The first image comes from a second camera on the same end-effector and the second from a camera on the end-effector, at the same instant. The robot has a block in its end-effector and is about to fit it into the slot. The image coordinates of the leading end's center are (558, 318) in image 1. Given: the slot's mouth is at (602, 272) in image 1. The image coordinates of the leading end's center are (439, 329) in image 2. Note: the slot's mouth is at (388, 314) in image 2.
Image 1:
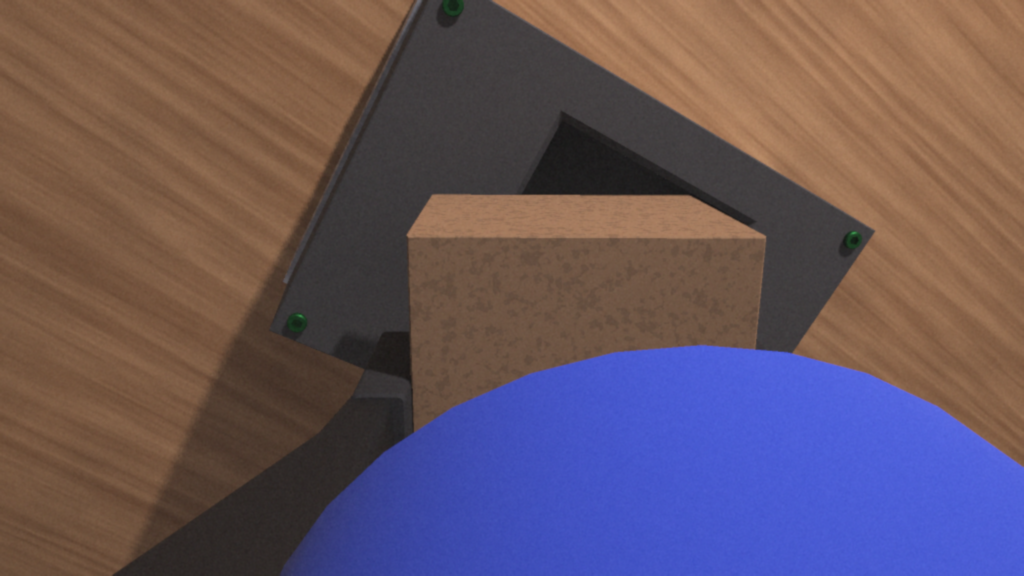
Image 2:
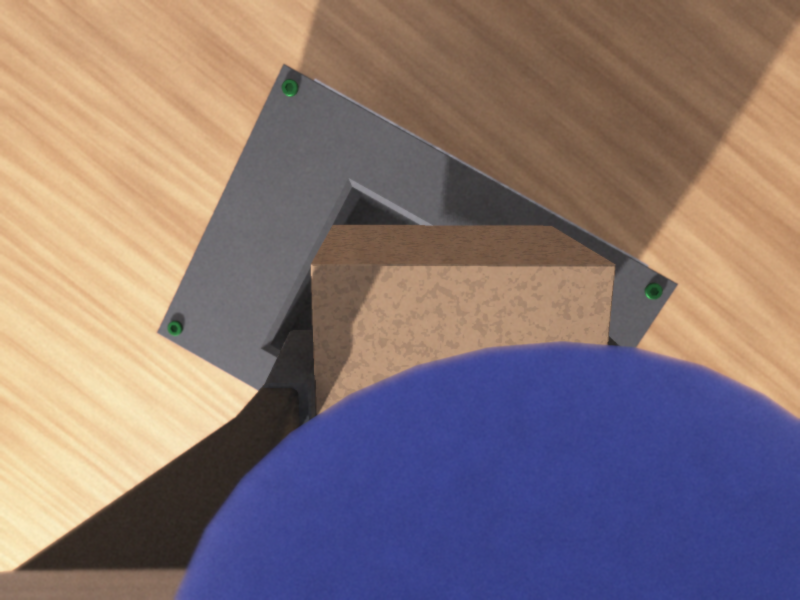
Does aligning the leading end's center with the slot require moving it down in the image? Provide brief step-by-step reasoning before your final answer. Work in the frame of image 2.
Leading end at (439, 329), slot at (388, 314)
Gap along the axis ≈ 26.1 mm
Pushed straight in, it lands at (444, 310)
Its miss has a component of 5.3 px up in the image
Scale that way ≈ 3.05 px/mm
Offset = 5.3 / 3.05 = 1.7 mm
Answer: yes

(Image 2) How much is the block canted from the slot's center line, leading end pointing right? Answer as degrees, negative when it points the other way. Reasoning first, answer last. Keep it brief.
Leading end at (439, 329)
20 mm back along its center line: (446, 354)
If it were straight, that would be at (435, 347)
The difference has a component of 11.1 px right
At about 4.04 px/mm, that's 11.1 / 4.04 = 2.7 mm
Its rear end leans asin(2.7 / 20) = 8° that way, so its leading end points left
Answer: -8

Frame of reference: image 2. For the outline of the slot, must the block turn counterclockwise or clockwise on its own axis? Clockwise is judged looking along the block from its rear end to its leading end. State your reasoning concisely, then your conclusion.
Across its leading end, its midline runs from (335, 329) to (543, 329)
Matched to the slot, that would run from (346, 281) to (528, 374)
So it's rolled about 28° counterclockwise
Answer: clockwise

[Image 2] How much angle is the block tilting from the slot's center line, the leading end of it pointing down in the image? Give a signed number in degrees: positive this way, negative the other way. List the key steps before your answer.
Leading end at (439, 329)
20 mm back along its center line: (446, 354)
If it were straight, that would be at (435, 347)
The difference has a component of 6.7 px down in the image
At about 3.92 px/mm, that's 6.7 / 3.92 = 1.7 mm
Its rear end leans asin(1.7 / 20) = 5° that way, so its leading end points up in the image
Answer: -5
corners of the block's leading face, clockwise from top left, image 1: (432, 194), (689, 195), (673, 430), (437, 431)
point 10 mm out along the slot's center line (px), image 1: (612, 284)
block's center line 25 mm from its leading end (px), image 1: (568, 354)
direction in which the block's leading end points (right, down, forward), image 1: [-0.02, -0.26, 0.97]
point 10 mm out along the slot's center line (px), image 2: (384, 321)
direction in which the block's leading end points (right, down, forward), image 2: [-0.02, -0.26, 0.97]
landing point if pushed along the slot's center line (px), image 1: (537, 281)

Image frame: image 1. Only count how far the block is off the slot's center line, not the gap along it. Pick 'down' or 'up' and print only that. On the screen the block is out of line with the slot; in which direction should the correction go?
up

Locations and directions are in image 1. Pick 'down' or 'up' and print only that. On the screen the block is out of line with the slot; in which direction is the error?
down
